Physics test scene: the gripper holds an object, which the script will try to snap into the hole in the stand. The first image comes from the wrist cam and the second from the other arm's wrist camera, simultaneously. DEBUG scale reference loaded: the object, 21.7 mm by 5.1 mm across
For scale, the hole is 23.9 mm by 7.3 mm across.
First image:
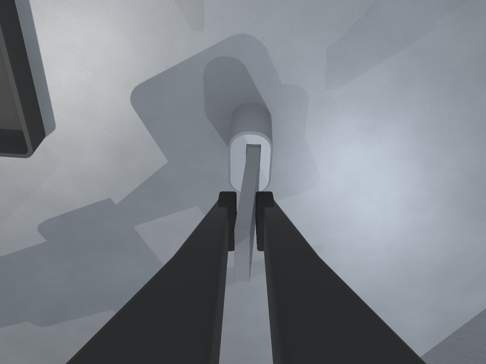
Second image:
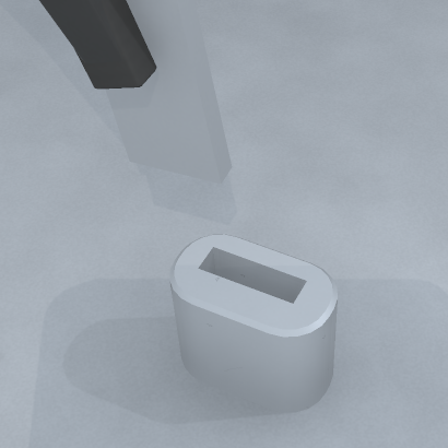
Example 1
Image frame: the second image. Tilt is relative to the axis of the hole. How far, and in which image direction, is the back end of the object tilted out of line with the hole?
7° to the left
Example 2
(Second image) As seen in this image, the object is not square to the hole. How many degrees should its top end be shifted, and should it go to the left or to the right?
7 degrees, to the right
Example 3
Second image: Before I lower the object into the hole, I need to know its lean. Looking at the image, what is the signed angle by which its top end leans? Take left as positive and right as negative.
7°
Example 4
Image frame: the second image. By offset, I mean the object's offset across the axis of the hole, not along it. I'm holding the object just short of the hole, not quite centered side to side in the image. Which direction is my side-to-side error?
Leftward.
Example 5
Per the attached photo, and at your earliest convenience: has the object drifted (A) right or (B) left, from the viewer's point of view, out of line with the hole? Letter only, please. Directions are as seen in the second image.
B
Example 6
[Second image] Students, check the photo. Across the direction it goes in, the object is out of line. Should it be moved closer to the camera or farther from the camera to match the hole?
Closer
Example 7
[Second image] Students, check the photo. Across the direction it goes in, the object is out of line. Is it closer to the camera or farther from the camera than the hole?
Farther
